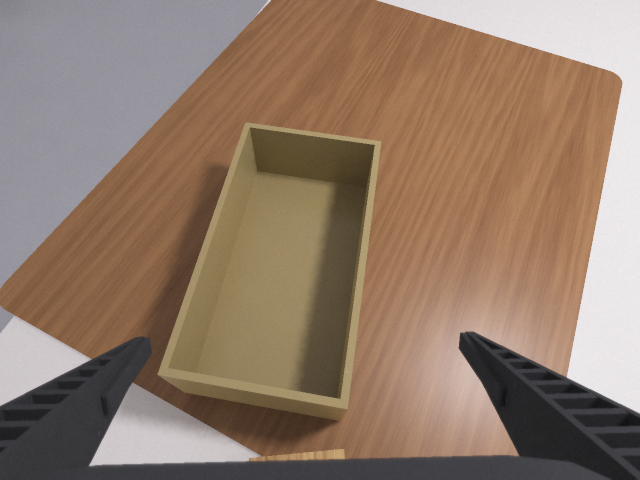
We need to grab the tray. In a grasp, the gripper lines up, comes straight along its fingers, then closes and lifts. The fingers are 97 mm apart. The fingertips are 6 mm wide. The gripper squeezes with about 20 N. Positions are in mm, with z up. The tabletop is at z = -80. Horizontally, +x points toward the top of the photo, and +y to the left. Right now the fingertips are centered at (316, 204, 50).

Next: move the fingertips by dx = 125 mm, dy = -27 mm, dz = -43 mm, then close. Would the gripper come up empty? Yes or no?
Yes
